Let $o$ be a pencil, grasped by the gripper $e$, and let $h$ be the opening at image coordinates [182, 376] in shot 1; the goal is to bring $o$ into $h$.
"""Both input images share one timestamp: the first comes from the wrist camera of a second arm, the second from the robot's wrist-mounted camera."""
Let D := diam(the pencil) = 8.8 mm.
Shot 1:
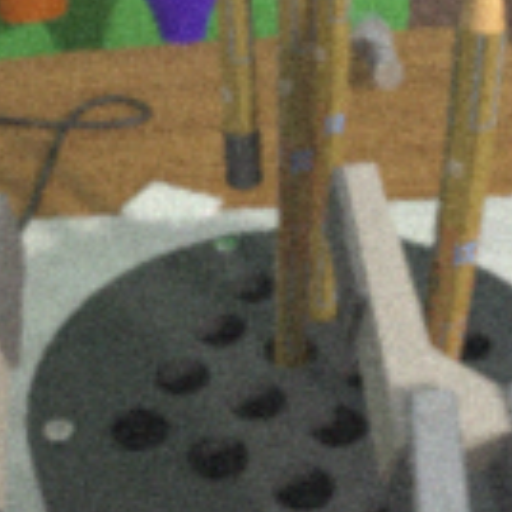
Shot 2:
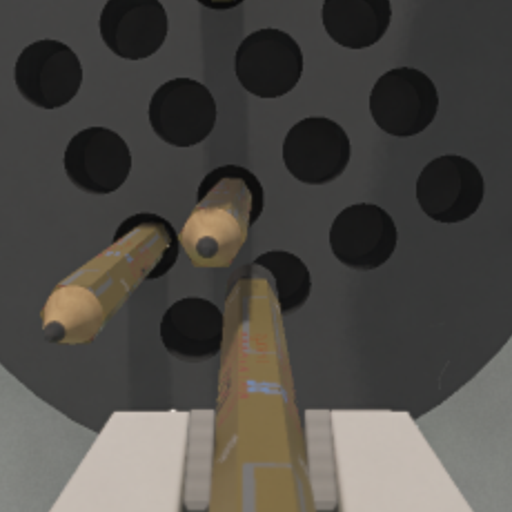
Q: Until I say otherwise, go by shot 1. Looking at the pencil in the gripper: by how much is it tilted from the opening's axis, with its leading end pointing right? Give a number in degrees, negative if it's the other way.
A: +2

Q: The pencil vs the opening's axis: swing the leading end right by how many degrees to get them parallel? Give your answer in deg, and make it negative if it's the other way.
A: -2

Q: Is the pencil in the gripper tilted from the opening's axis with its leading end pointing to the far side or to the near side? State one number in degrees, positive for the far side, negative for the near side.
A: -1

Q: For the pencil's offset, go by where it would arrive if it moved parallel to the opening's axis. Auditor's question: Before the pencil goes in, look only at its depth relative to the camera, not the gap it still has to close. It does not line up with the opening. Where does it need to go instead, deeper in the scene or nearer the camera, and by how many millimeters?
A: Nearer the camera, 17 mm

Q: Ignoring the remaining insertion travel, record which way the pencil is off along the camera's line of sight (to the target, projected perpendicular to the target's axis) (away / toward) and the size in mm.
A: Away, 17 mm
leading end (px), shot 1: (244, 184)
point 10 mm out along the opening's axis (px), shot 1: (180, 346)
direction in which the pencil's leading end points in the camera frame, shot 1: [0.06, 0.86, 0.50]
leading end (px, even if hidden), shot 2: (251, 287)
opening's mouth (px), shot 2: (363, 236)
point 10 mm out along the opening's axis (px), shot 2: (367, 240)
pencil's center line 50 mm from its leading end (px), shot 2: (254, 348)
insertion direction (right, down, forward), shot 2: [0.03, -0.14, 0.99]
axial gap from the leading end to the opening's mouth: 45 mm
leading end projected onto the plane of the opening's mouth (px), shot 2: (252, 261)
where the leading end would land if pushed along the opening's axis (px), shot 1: (246, 330)
